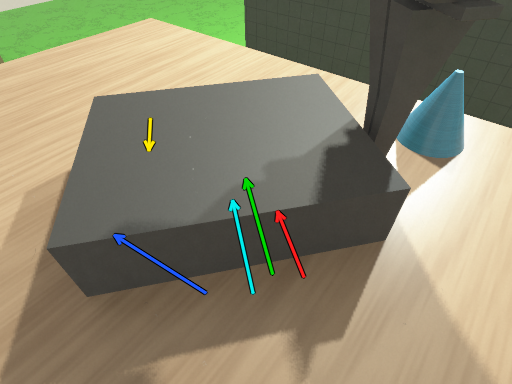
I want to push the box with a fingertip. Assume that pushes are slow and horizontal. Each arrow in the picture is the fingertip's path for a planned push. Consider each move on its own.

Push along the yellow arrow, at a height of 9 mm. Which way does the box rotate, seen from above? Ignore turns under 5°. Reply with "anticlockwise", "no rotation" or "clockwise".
anticlockwise

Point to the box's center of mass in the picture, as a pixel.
[226, 161]

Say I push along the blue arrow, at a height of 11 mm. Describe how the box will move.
It slides, and turns clockwise by about 20° (seen from above).
